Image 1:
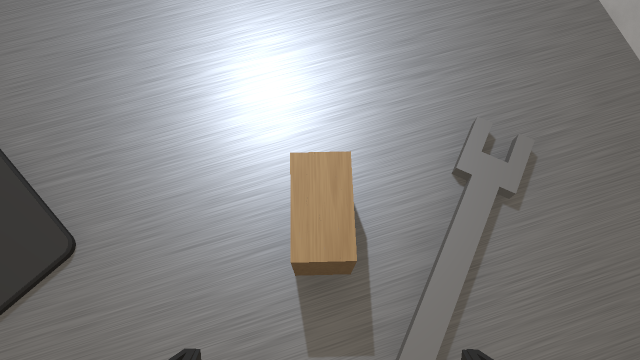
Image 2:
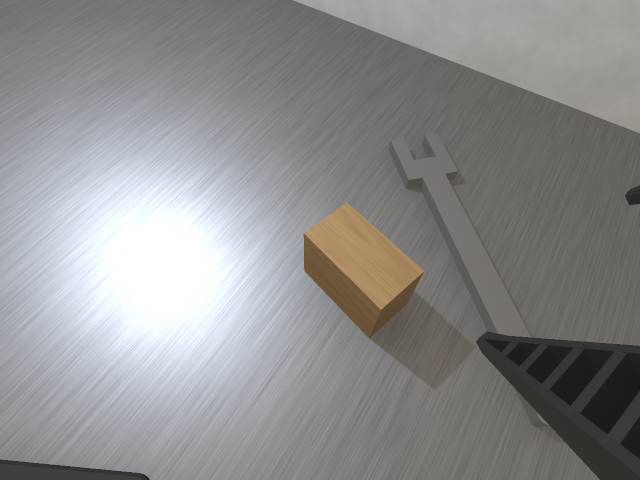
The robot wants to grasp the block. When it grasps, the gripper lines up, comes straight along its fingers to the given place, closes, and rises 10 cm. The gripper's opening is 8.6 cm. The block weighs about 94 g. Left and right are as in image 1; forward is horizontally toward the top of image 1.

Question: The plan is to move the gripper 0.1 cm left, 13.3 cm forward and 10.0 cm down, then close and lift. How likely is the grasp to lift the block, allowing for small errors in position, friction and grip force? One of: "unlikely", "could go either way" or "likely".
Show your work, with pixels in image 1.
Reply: Open fingertips: (257, 131) and (388, 131)
Their height above the table: 6.0 cm
Way in: clear.
Between the pads: nothing. They close 1.0 cm to the side of it.
Answer: unlikely

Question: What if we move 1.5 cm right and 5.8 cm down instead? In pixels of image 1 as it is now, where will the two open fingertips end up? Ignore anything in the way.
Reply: (266, 350) and (455, 351)

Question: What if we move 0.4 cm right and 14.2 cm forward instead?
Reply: (240, 11) and (433, 11)

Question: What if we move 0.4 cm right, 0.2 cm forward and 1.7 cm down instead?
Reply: (224, 347) and (457, 347)

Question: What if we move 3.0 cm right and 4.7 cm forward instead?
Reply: (294, 217) and (527, 217)

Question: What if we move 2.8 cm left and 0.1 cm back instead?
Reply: (115, 358) and (376, 359)

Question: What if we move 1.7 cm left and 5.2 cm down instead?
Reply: (192, 351) and (386, 351)
